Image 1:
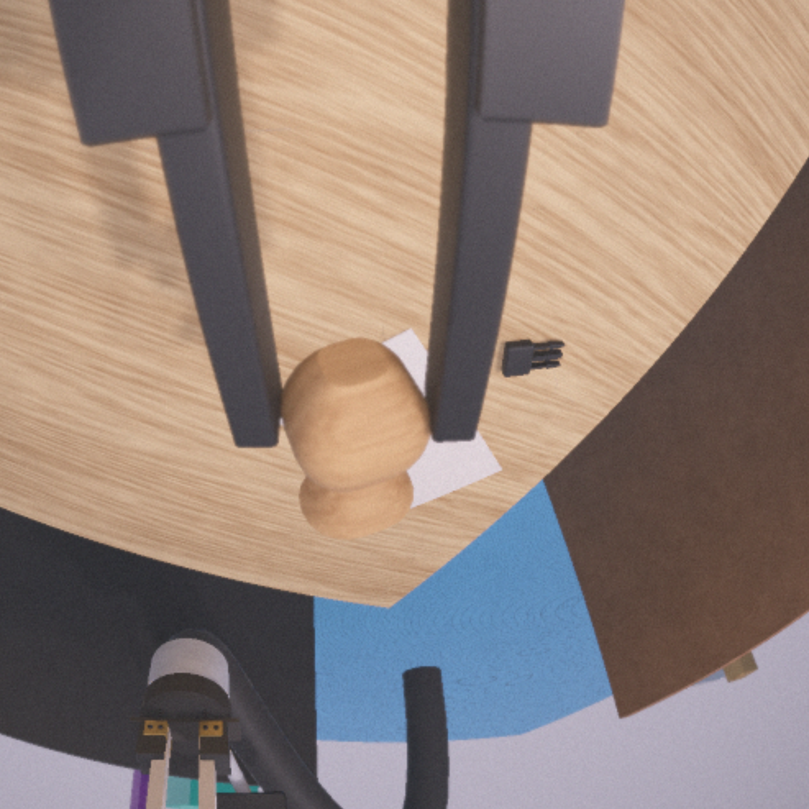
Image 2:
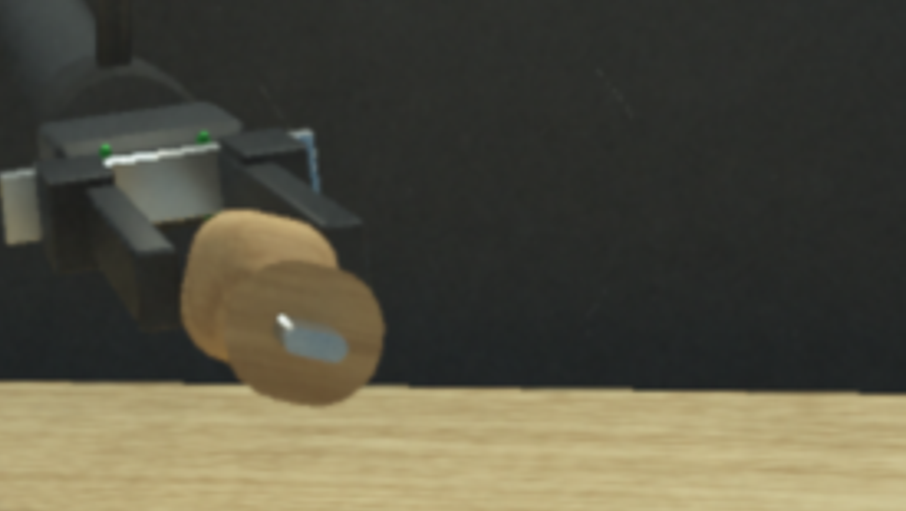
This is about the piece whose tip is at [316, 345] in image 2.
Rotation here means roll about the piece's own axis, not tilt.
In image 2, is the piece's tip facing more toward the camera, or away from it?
toward
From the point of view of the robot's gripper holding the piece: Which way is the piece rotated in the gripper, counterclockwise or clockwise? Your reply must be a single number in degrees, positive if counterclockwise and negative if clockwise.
20
